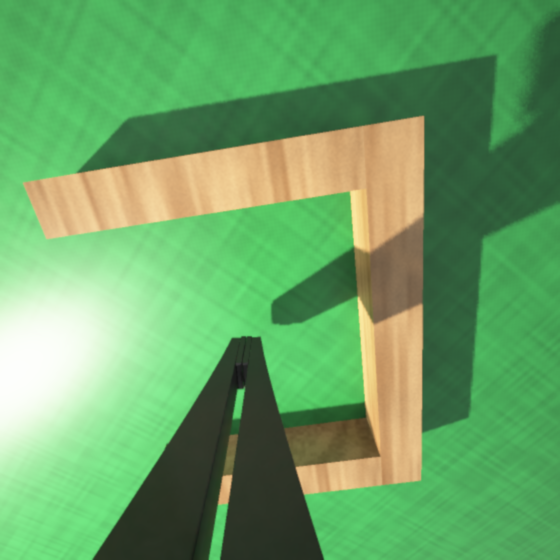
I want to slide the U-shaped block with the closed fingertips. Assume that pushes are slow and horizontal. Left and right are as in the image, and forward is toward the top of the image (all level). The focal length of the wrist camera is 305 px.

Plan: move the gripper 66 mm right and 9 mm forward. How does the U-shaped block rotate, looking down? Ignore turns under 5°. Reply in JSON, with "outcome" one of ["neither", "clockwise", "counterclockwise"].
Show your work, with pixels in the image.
The push goes from (247, 347) to (434, 323).
In the image, it goes mostly right.
The center of mass is at (302, 339).
The push's line passes through the center of mass.
Pushing right, through the center of mass, slides it with almost no turn.
Answer: {"outcome": "neither"}

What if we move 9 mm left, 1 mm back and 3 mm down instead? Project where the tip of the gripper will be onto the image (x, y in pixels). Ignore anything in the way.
(222, 346)

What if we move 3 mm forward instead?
(247, 340)
